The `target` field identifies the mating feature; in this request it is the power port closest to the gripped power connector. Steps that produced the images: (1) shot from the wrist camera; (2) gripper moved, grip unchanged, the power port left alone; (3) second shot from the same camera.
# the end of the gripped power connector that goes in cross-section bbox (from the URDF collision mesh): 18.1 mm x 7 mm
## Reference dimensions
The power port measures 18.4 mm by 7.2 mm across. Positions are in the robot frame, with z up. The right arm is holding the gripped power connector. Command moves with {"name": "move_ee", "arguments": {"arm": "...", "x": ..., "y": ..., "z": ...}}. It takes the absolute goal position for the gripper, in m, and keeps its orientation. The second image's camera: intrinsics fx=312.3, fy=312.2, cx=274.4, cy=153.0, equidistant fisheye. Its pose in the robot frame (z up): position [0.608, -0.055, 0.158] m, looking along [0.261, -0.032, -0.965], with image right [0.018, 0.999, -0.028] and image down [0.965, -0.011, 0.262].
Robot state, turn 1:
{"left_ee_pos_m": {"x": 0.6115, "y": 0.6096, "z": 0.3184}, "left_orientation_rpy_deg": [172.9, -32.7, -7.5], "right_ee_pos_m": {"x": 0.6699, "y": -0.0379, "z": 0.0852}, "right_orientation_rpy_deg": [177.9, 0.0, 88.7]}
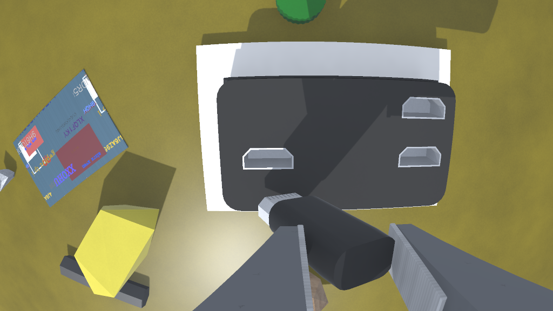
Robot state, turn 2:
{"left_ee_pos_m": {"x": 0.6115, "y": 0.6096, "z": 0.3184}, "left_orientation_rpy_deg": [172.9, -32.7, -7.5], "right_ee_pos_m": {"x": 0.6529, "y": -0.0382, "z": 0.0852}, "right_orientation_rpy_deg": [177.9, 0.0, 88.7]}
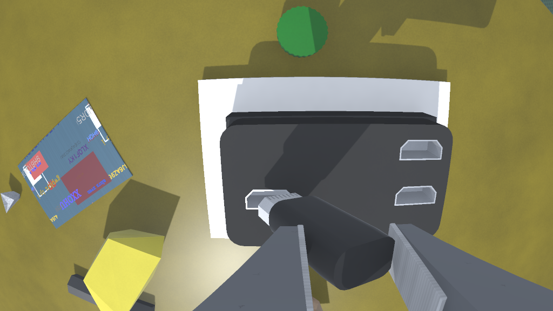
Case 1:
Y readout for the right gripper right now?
-0.0382 m
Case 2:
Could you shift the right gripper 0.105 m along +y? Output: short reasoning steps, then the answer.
Now at {"x": 0.6529, "y": -0.0382, "z": 0.0852}
Move by {"x": 0.0000, "y": 0.1050, "z": 0.0000}
x: 0.6529 + 0.0000 = 0.6529
y: -0.0382 + 0.1050 = 0.0668
z: 0.0852 + 0.0000 = 0.0852
=> {"name": "move_ee", "arguments": {"arm": "right", "x": 0.6529, "y": 0.0668, "z": 0.0852}}
